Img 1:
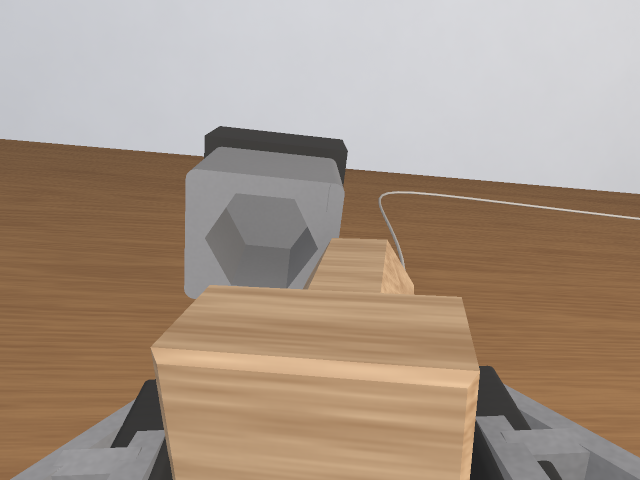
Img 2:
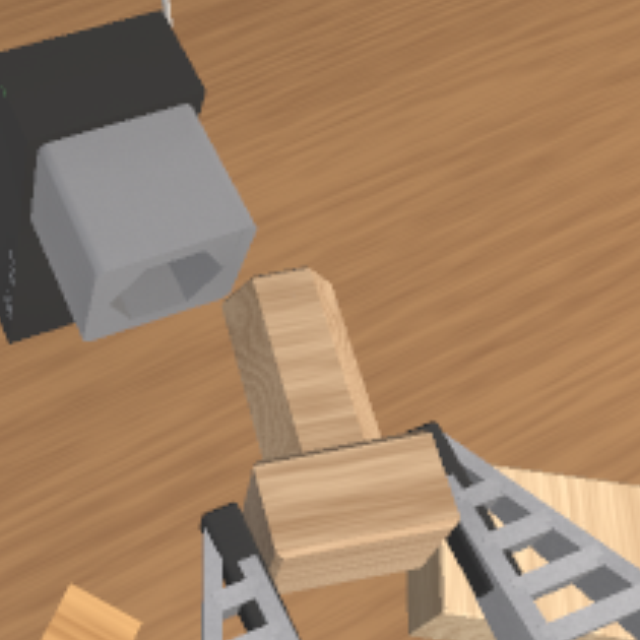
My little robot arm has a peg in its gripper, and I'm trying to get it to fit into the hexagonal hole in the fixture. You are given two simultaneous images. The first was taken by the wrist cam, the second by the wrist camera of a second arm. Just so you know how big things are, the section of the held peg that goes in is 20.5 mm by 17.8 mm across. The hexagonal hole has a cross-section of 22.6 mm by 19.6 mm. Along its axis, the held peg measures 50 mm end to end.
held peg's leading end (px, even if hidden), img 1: (359, 280)
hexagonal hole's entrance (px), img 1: (261, 243)
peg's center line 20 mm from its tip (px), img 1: (347, 333)
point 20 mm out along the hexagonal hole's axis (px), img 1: (249, 287)
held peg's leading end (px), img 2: (275, 291)
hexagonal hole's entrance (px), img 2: (167, 286)
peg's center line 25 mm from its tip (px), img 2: (313, 419)
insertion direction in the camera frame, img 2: [-0.35, -0.81, 0.47]
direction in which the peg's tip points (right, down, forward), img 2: [-0.16, -0.85, 0.50]
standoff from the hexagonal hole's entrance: 5.9 mm
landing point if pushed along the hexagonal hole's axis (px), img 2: (261, 264)
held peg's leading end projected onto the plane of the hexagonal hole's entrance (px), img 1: (356, 268)

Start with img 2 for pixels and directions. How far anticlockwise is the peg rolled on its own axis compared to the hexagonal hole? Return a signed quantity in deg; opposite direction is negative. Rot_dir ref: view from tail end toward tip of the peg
+8

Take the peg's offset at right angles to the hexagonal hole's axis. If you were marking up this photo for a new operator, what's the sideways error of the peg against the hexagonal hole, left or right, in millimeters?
Right, 16.9 mm

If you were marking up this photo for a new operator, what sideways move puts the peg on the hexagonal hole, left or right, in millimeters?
Left, 16.9 mm

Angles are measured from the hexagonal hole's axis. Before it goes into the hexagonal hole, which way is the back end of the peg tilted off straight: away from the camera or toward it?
The back end is tilted 4° toward the camera.

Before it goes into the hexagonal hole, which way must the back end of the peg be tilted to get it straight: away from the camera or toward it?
The back end must be tilted 4° away from the camera.

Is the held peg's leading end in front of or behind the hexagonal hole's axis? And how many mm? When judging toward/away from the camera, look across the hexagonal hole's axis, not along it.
10.6 mm behind

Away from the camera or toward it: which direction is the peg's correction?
Toward the camera.

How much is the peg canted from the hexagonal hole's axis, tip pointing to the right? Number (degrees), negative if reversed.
+11
